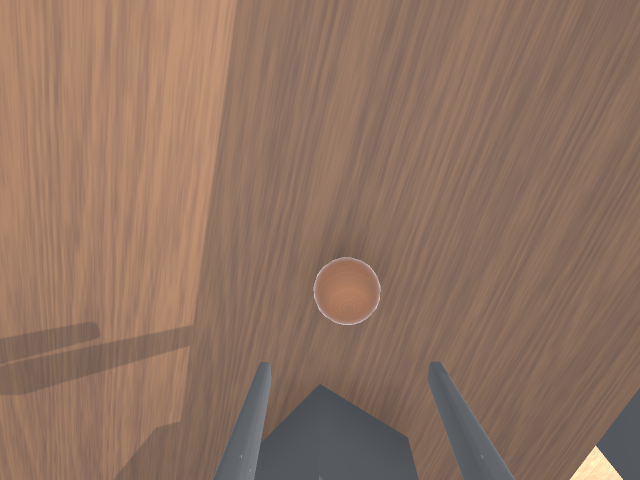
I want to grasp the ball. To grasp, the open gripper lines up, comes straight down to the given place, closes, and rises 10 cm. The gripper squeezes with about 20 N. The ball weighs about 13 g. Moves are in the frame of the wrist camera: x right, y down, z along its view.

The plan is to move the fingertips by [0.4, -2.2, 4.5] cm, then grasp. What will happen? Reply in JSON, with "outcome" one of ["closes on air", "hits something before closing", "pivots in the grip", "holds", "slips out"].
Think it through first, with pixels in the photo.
Open fingertips: [291, 296] and [409, 295]
Their height above the table: 1.9 cm
Way in: clear.
The fingers overlap it by 1.5 cm from their tips.
Width at the pads: 3.3 cm
Once gripped, the pads press on it about 10° from head-on.
Weight: about 13 g
Center of mass: [346, 290], 0.2 cm horizontally from the middle of where it's gripped
The pads can hold that.
Answer: {"outcome": "holds"}

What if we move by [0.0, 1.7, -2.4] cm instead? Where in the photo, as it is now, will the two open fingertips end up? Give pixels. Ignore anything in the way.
[259, 455] and [452, 455]

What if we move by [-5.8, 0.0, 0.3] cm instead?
[127, 368] and [280, 368]
